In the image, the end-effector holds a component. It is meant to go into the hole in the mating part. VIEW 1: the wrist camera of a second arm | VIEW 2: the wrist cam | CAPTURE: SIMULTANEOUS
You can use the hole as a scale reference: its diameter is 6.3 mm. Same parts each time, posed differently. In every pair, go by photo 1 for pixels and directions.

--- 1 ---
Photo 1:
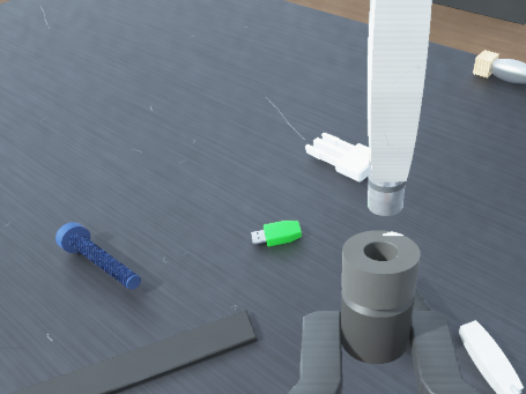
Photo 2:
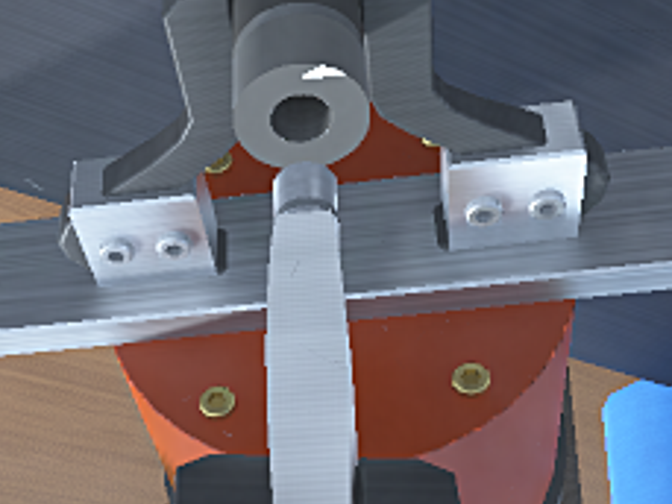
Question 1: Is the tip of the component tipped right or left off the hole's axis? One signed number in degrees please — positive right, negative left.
0

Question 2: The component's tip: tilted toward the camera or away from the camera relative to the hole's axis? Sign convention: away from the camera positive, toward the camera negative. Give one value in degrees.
5

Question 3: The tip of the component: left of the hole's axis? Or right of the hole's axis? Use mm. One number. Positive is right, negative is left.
0.1

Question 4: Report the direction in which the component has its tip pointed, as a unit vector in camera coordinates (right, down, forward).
[0.00, 0.74, 0.67]

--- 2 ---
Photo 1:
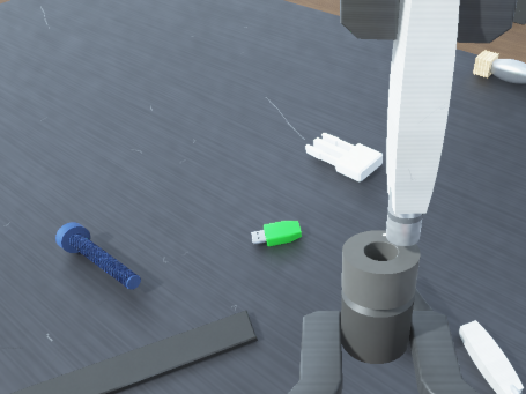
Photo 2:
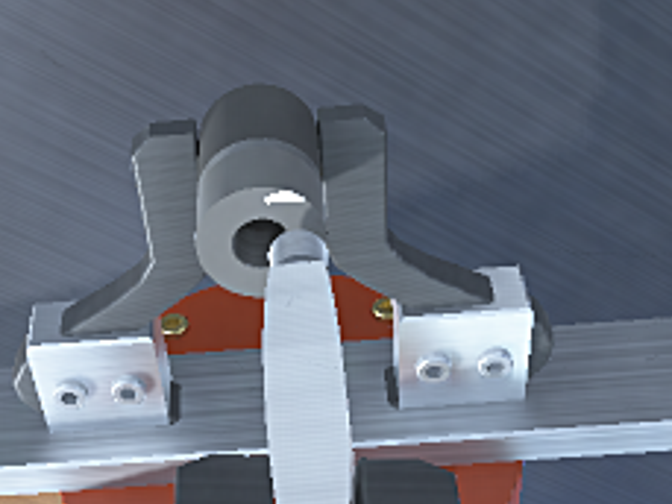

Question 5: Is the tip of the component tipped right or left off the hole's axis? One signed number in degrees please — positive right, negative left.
0

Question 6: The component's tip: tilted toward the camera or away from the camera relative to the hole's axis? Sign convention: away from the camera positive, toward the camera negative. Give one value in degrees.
0

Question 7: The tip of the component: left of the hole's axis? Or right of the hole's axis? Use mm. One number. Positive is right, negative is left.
3.6

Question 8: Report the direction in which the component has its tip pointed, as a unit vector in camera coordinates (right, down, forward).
[-0.01, 0.80, 0.60]

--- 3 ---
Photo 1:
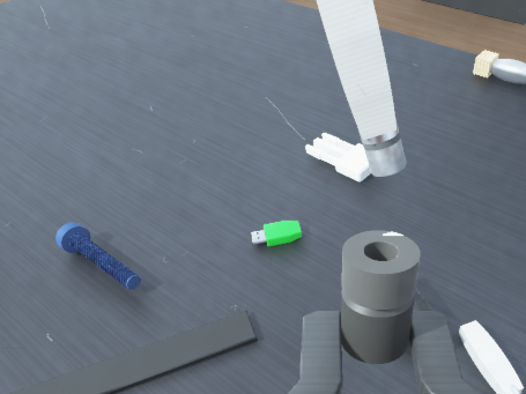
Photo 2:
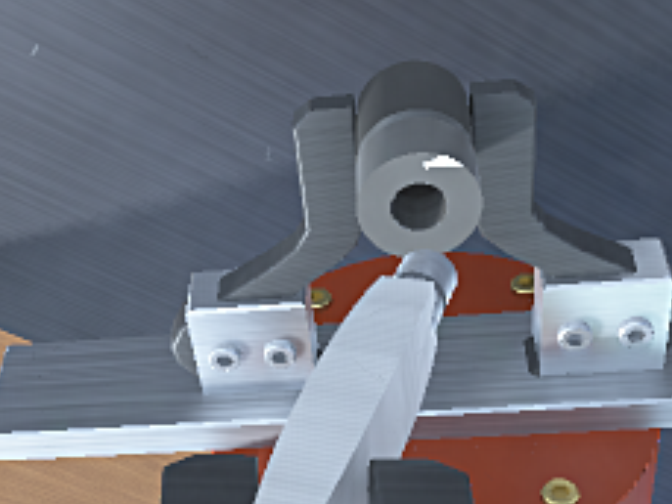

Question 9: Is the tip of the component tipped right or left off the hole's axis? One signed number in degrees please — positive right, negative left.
18

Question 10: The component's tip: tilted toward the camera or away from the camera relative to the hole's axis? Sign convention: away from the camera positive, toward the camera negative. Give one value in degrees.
-2

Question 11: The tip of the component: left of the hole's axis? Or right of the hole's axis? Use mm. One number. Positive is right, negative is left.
0.2

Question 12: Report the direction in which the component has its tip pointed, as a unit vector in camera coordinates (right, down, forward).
[0.29, 0.80, 0.53]

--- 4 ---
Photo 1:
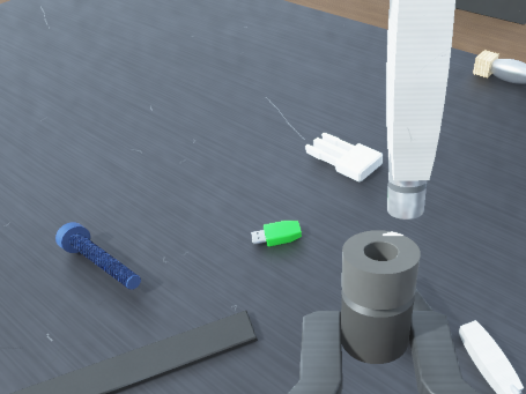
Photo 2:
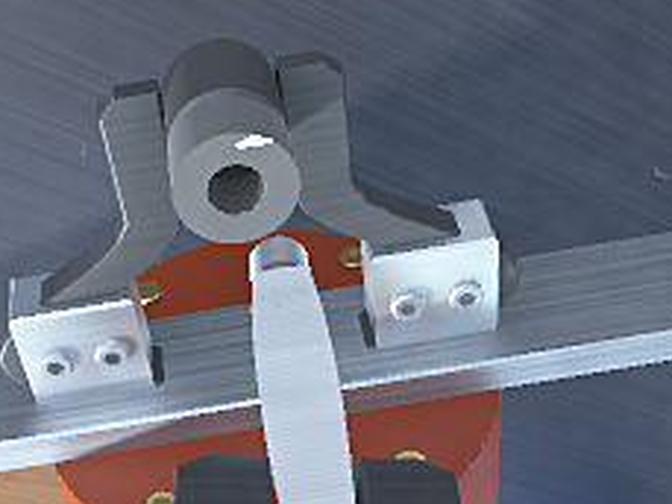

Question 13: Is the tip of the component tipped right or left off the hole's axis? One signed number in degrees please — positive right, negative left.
2

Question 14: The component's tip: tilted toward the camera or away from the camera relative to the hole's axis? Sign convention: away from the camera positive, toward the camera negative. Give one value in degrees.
-1

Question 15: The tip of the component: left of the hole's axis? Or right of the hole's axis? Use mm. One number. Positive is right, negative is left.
3.5

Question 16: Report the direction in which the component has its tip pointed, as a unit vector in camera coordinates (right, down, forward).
[0.01, 0.81, 0.58]

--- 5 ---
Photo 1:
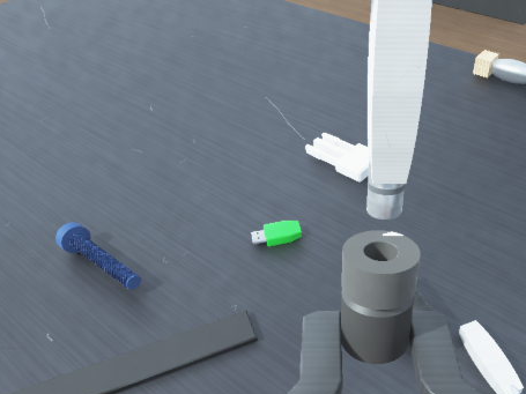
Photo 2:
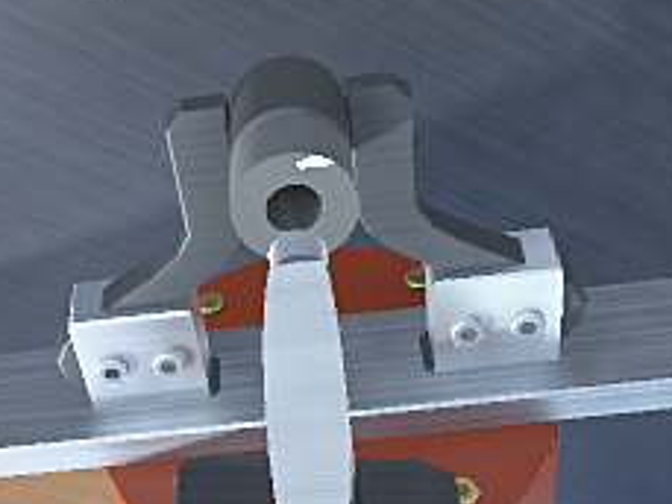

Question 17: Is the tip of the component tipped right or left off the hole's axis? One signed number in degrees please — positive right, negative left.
0

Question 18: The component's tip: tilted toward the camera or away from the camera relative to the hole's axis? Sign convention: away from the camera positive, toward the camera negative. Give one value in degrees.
0

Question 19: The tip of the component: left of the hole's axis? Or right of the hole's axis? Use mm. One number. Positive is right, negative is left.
0.0

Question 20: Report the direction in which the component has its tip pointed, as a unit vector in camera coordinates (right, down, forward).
[-0.01, 0.80, 0.60]

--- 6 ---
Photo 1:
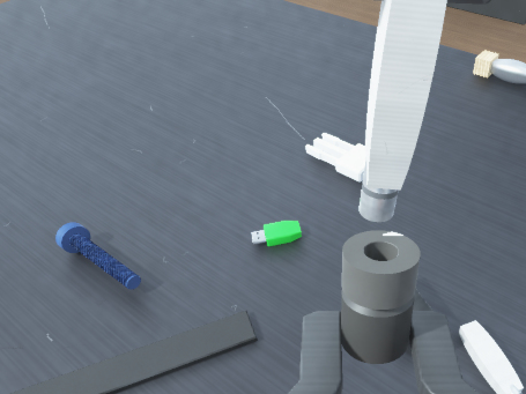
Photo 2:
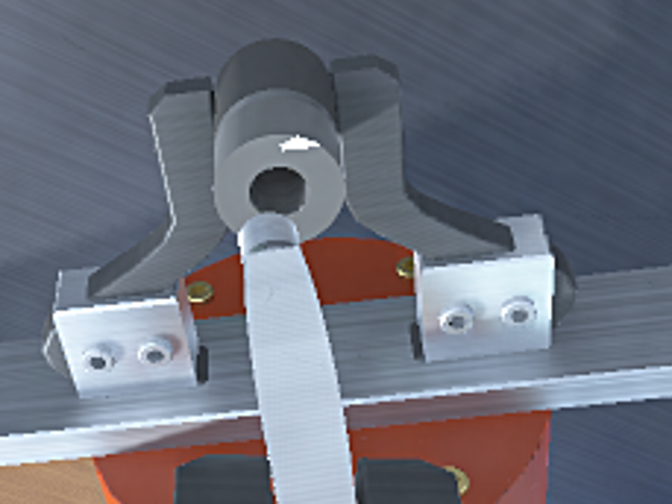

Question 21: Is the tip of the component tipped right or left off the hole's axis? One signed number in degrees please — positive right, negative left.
-5

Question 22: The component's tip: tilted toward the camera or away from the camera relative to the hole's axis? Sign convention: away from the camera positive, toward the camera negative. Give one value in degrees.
4

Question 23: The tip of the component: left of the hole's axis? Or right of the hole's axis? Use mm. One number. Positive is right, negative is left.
-1.4

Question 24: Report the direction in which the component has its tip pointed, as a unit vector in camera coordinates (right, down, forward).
[-0.09, 0.74, 0.67]
